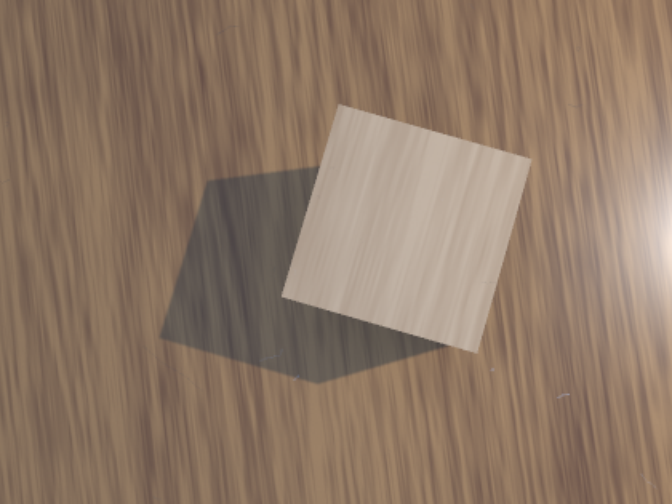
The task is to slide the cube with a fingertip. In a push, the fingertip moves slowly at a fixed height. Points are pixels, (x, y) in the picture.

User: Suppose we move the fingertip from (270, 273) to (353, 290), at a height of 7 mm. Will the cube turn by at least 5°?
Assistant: Yes
